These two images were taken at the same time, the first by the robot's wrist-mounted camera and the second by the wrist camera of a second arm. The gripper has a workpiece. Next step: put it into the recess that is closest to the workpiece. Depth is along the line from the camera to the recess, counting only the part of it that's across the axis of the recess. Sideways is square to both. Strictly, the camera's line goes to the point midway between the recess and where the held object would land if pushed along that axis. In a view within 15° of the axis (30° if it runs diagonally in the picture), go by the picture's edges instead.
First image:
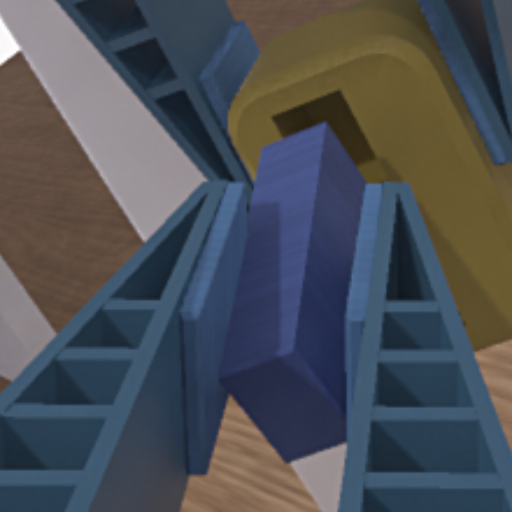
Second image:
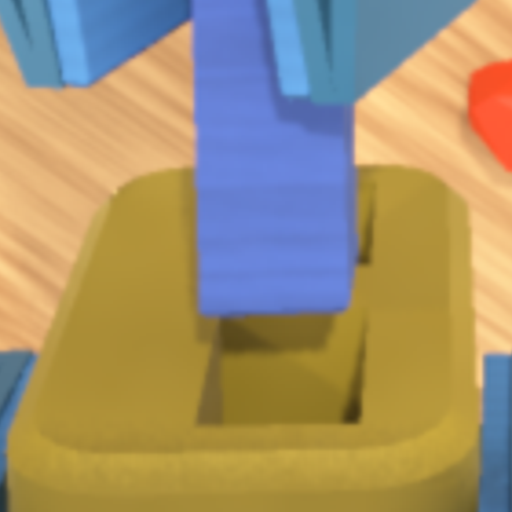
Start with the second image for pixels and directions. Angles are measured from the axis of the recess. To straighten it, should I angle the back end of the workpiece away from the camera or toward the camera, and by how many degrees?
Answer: Toward the camera, 11.7 degrees
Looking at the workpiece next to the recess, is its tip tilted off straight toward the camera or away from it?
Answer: Its tip is tilted off toward the camera.
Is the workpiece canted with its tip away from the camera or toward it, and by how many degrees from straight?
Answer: Tip toward the camera, 11.7°
